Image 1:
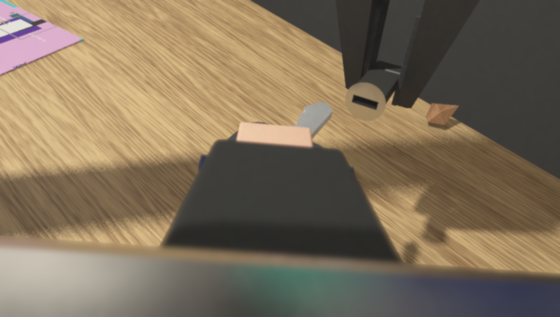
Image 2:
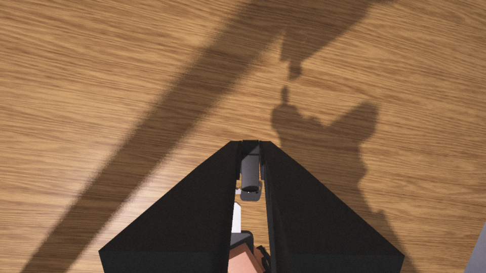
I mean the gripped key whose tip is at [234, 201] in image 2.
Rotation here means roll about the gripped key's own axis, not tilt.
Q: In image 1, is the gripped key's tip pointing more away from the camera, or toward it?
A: Away
